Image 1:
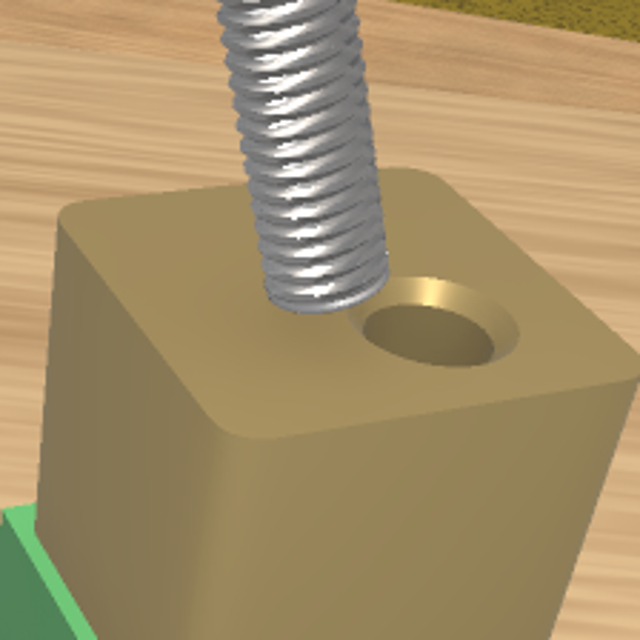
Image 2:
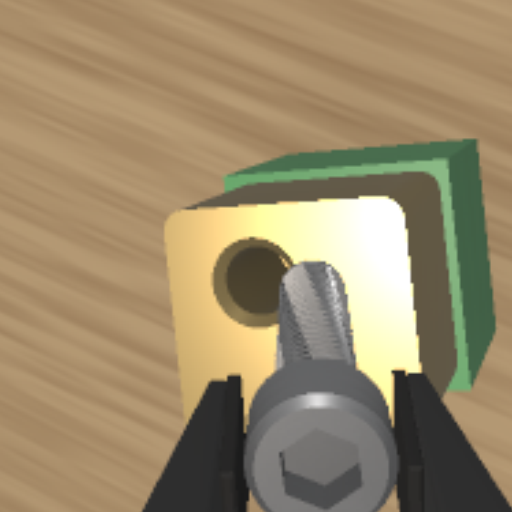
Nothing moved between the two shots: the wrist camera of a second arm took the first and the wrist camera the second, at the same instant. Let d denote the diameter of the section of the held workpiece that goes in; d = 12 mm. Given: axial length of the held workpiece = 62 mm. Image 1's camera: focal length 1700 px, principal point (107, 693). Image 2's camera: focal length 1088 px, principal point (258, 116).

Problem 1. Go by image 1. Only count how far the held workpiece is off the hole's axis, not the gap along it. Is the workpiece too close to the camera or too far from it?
Too close
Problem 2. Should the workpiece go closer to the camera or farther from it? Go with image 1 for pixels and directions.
Farther
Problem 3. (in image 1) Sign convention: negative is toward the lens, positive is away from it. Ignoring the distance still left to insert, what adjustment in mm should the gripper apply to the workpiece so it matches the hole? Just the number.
6.5
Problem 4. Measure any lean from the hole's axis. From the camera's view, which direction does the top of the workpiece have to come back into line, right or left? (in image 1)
Right
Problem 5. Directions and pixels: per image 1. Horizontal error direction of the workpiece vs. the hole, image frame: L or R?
L
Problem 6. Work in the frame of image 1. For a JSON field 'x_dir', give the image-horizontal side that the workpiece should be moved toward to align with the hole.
right
